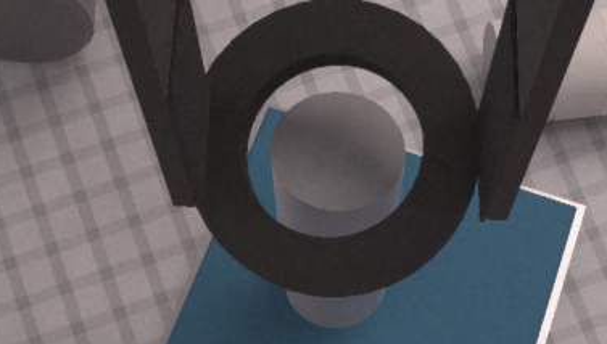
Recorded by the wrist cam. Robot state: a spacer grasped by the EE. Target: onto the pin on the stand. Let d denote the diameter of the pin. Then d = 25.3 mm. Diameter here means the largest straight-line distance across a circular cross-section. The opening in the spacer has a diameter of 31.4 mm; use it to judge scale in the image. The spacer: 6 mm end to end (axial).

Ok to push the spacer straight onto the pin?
Not yet. Tilt the spacer's rear end 9° to the right and 15° away from the viewer, pivoting on its leading end. Move the spacer 6 mm away from the viewer. Then guide it straight on.
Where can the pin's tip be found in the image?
x=338, y=150
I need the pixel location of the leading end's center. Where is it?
x=335, y=154
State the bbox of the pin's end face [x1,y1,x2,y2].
[270, 91, 405, 211]
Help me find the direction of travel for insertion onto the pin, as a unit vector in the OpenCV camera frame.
[-0.06, 0.29, 0.96]
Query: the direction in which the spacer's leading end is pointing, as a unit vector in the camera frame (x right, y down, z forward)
[0.09, 0.03, 1.00]
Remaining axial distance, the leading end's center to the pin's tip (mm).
9 mm
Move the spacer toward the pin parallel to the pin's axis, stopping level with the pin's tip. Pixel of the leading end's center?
x=334, y=180
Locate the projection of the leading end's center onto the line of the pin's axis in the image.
x=338, y=123
